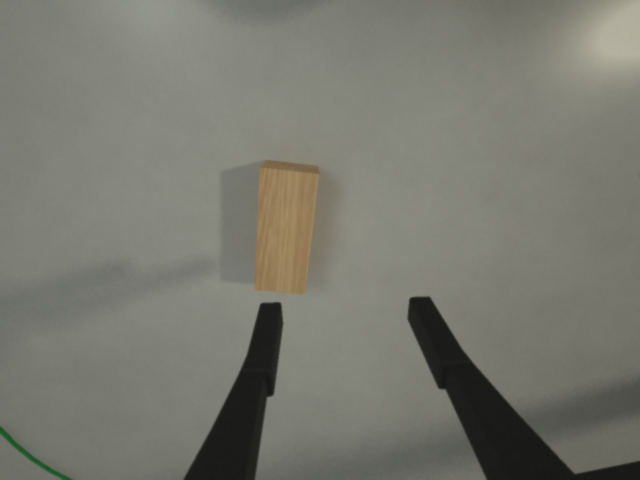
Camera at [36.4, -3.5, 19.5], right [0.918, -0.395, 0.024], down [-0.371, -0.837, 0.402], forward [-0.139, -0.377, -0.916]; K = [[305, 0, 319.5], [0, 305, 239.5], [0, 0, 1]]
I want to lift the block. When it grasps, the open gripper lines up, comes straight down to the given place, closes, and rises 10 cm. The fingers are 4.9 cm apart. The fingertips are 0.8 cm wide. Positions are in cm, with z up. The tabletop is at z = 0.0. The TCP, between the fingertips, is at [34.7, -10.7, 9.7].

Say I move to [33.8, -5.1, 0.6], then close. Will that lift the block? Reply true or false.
false

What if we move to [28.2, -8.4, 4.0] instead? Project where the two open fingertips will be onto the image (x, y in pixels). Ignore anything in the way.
[169, 258] and [256, 255]

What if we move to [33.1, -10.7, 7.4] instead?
[256, 293] and [361, 289]

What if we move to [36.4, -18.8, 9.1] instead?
[386, 415] and [483, 411]

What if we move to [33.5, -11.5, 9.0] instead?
[268, 325] and [383, 320]
